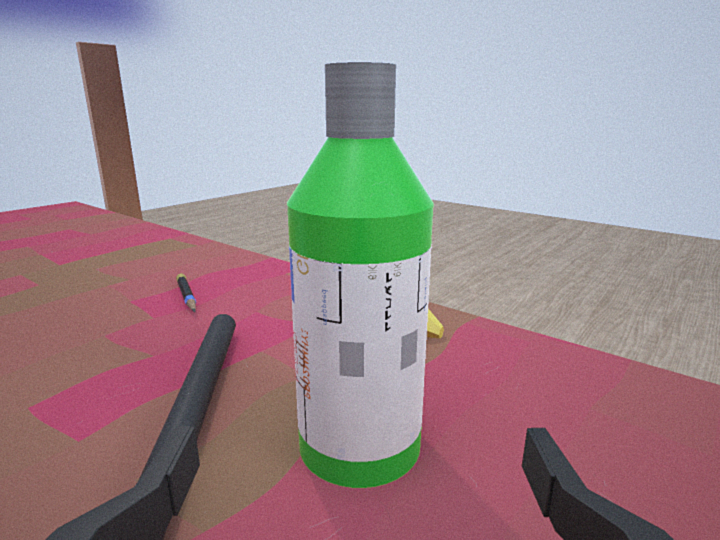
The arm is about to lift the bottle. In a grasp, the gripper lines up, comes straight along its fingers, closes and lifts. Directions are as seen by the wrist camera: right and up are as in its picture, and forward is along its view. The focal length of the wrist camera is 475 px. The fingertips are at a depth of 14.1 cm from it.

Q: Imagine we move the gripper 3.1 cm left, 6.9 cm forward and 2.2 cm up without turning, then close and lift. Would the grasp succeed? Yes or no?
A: No

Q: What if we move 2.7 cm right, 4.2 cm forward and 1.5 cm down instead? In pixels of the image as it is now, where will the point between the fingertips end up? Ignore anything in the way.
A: (429, 444)

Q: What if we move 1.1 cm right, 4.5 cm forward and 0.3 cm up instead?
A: (387, 394)

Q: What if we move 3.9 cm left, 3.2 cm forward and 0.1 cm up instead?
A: (253, 412)
